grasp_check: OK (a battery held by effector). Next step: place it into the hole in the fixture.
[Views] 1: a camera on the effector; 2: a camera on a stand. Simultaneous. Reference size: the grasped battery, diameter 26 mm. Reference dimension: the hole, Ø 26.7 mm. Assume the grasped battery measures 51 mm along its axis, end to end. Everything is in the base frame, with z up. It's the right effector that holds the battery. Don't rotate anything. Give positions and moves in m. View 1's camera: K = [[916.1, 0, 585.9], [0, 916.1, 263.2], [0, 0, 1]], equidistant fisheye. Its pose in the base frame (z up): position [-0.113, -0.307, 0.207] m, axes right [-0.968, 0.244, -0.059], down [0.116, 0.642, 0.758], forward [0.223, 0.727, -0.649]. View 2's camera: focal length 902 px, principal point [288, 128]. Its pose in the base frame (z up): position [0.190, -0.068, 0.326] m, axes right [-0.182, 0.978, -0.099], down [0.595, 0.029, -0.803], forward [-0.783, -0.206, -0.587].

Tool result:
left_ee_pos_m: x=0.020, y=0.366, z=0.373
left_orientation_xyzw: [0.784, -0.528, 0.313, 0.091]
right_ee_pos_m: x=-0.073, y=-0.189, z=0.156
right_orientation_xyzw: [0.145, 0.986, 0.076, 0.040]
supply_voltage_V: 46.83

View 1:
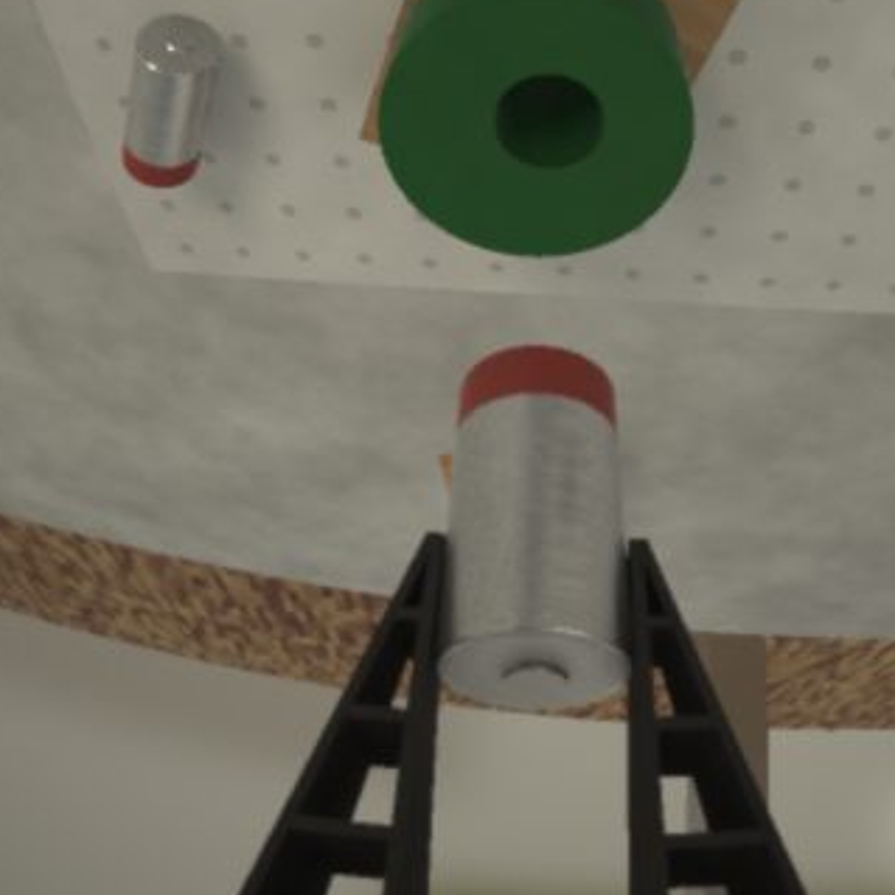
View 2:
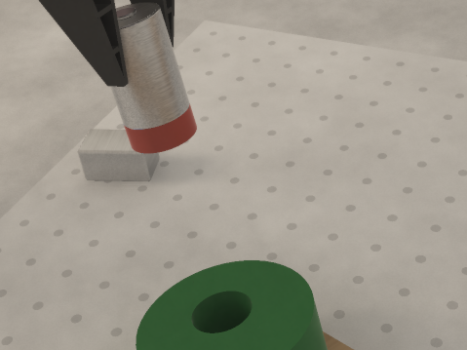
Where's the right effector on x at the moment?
-0.073 m
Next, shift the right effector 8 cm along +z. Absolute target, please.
x=-0.073, y=-0.189, z=0.236
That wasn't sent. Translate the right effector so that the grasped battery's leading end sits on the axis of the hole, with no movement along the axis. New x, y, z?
x=-0.073, y=-0.189, z=0.156
